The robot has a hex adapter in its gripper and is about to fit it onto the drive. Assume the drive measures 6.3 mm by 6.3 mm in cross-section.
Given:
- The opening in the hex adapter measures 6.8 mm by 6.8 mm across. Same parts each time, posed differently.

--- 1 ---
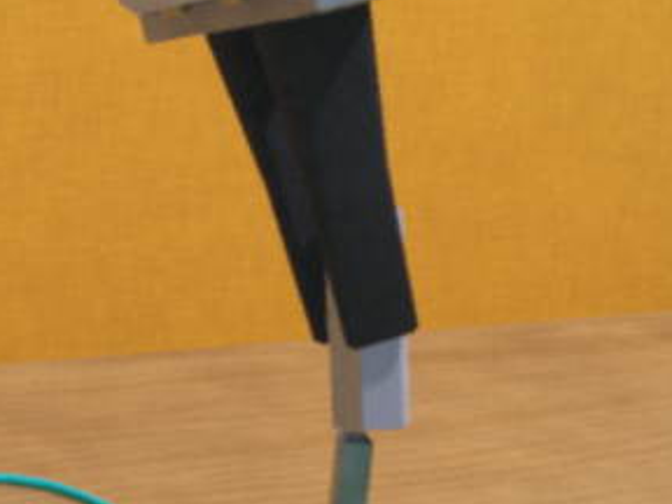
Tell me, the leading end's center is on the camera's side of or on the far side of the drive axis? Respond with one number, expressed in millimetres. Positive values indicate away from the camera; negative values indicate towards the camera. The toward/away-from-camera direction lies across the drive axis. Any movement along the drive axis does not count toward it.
-2

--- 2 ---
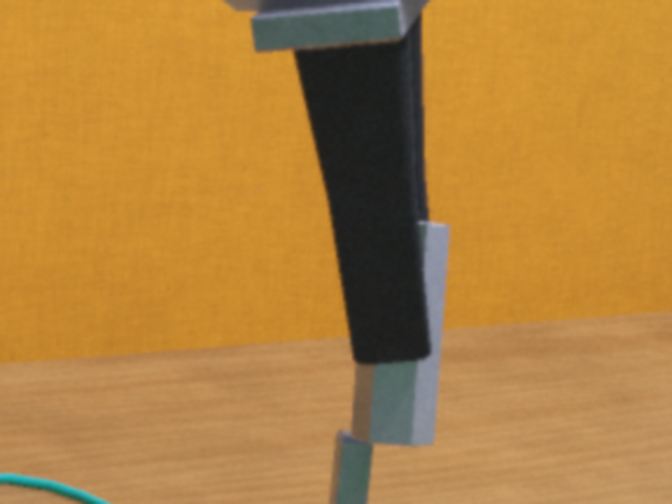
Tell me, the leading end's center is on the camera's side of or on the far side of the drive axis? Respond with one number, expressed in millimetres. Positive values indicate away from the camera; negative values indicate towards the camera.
-10

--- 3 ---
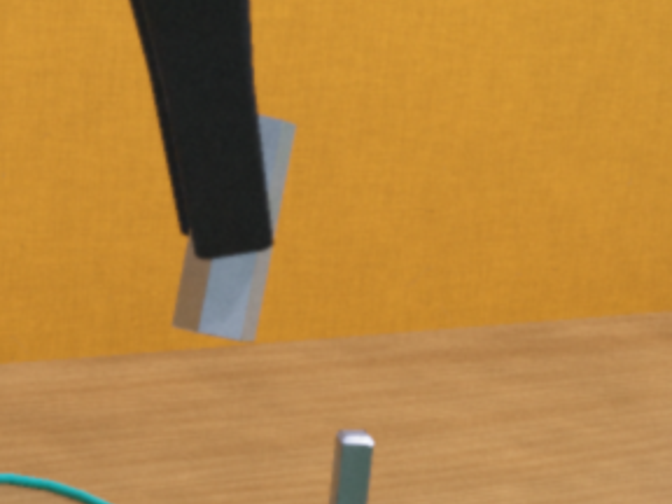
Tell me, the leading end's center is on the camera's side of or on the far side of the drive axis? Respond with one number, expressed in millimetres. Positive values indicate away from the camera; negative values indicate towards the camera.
-5

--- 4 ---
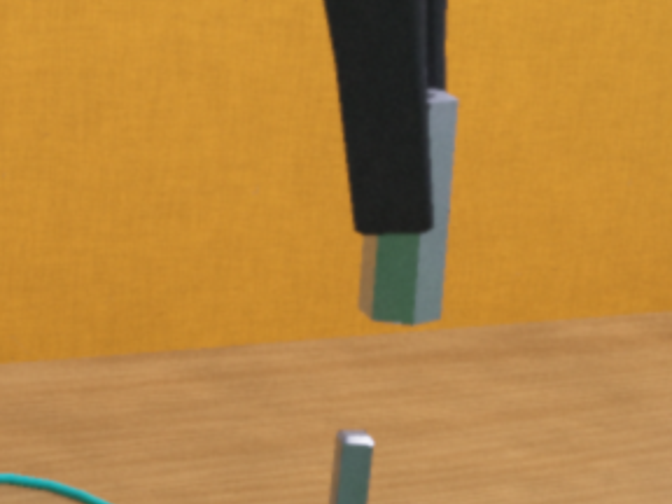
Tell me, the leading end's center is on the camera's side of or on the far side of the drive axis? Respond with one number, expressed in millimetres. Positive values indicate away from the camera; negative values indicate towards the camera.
-7

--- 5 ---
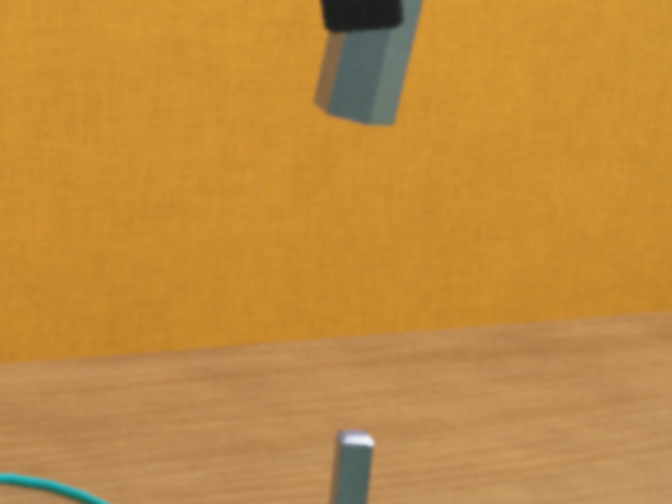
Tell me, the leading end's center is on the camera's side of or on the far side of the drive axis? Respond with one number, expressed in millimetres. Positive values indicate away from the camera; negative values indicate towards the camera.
6

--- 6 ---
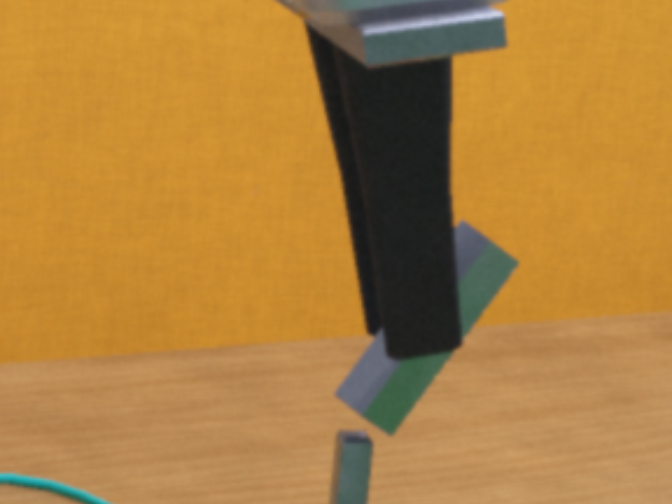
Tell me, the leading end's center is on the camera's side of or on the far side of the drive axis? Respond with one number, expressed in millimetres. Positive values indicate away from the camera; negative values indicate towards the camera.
-1
